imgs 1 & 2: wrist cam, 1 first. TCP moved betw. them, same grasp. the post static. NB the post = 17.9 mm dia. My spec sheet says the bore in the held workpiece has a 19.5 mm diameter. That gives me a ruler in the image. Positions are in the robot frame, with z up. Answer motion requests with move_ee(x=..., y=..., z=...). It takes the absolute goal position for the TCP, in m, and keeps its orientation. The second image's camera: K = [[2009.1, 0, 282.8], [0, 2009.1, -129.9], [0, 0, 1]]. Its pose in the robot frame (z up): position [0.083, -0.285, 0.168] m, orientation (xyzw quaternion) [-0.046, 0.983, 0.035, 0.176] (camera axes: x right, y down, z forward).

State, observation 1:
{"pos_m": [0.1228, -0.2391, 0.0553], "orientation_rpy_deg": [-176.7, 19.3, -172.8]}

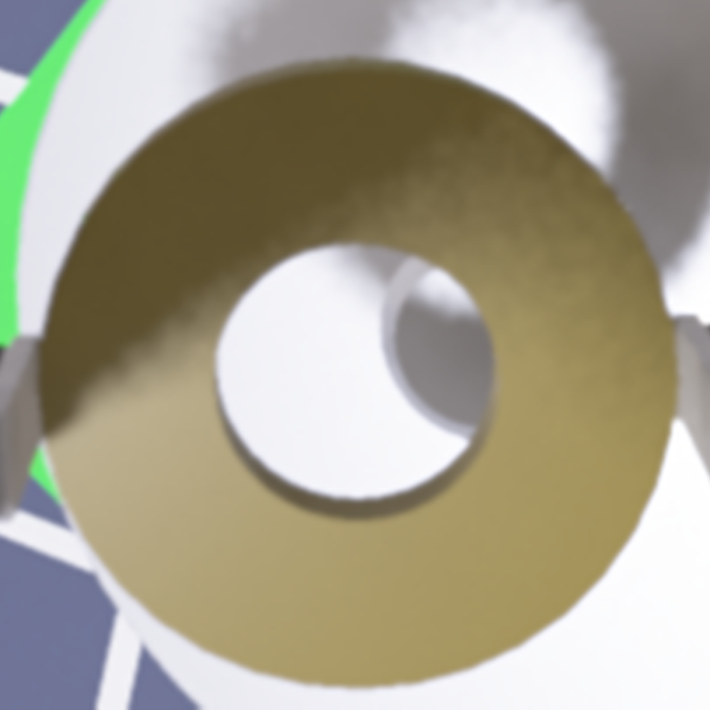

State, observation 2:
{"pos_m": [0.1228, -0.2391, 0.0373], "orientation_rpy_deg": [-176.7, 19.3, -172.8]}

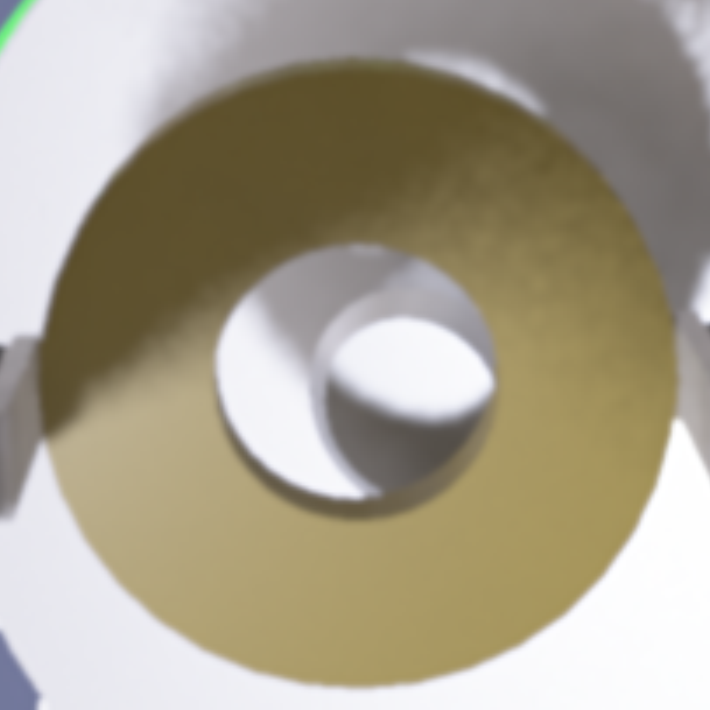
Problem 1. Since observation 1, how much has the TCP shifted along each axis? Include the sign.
[0.0000, 0.0000, -0.0180]
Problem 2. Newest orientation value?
[-176.7, 19.3, -172.8]
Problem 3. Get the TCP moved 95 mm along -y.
move_ee(x=0.1228, y=-0.3341, z=0.0373)
